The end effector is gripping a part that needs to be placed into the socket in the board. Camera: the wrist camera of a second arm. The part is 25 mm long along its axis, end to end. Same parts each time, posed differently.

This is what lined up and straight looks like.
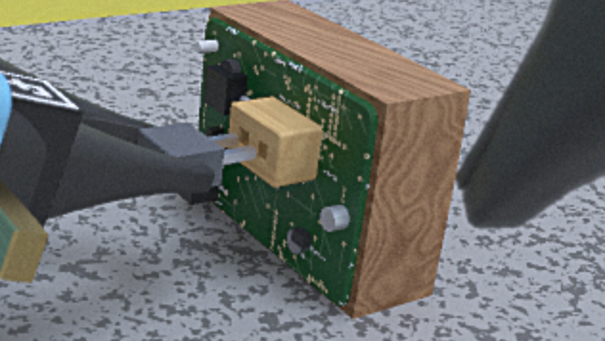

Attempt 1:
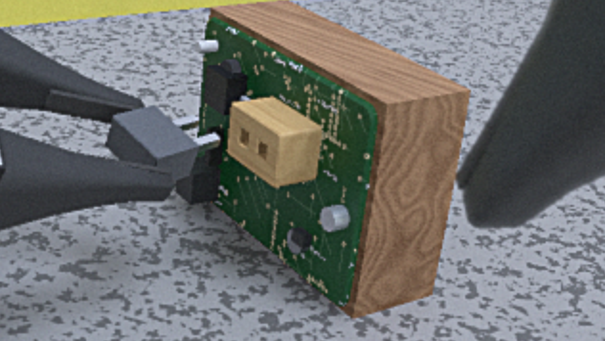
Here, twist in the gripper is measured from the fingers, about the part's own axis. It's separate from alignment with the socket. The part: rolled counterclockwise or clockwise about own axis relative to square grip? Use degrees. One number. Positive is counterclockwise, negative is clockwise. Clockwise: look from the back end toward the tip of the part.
4
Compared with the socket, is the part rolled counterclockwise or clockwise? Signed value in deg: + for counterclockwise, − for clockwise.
-16
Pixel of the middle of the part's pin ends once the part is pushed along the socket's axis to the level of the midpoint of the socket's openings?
[229, 126]
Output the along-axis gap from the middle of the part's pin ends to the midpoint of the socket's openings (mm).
7

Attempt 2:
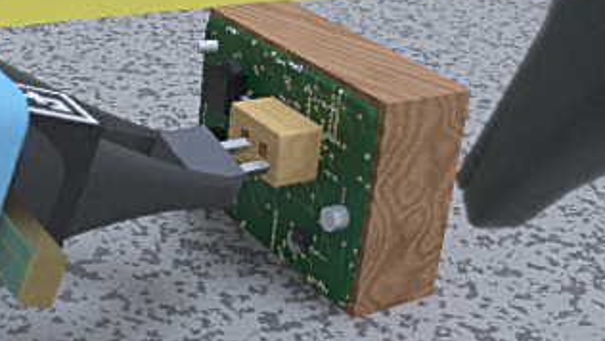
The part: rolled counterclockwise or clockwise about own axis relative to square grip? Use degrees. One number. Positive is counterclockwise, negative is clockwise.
-19
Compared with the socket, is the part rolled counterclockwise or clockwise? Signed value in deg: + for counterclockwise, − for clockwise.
-19
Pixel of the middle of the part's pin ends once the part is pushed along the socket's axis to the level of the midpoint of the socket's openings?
[267, 153]
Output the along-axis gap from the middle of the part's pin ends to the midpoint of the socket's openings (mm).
3

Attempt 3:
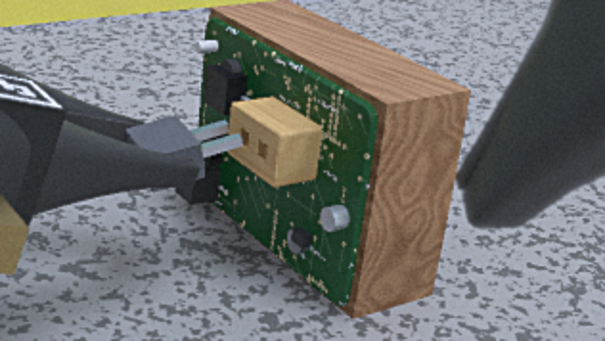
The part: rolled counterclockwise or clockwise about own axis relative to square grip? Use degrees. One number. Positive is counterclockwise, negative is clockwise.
1
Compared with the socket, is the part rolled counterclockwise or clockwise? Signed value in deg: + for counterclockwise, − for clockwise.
0
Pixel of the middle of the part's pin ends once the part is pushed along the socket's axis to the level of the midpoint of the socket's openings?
[243, 131]
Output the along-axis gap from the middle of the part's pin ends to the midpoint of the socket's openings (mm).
3

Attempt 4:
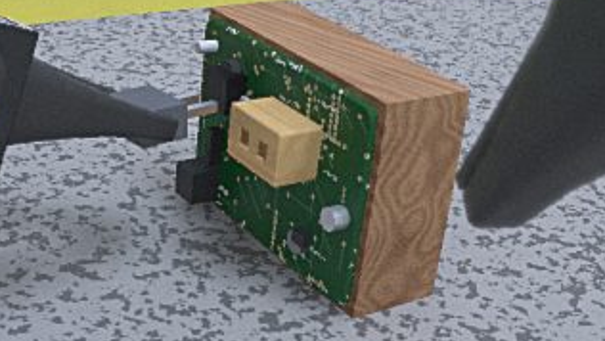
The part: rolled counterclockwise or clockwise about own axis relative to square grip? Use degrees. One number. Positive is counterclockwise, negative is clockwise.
-5
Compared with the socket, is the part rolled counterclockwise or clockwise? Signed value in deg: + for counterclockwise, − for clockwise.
3
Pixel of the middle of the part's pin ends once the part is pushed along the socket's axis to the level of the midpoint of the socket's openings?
[207, 101]
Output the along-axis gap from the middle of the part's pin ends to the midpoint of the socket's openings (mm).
1

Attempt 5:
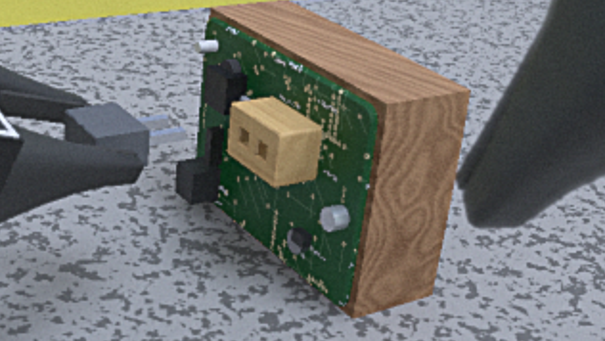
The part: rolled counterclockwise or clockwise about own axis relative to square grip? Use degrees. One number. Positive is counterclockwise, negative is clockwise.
11
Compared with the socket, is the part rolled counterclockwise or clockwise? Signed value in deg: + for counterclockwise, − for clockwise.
0
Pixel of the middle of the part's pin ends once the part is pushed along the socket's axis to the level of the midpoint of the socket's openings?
[245, 116]
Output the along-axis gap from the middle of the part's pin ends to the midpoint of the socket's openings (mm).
19

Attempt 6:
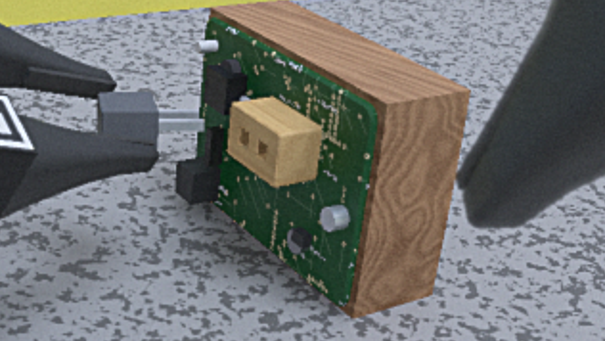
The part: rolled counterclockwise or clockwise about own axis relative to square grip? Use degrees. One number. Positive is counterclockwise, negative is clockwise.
28
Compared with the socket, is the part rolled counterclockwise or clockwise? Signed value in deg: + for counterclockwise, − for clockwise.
6
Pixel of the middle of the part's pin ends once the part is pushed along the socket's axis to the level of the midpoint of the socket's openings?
[235, 114]
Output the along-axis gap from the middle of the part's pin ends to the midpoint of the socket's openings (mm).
10

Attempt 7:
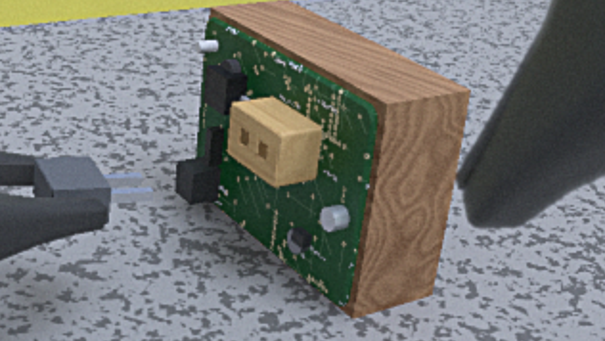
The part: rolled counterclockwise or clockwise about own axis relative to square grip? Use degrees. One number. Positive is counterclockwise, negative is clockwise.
-1
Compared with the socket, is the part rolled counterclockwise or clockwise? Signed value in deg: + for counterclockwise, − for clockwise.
0
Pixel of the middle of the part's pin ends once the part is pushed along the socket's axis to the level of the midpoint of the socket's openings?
[251, 167]
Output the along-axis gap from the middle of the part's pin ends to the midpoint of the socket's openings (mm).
29
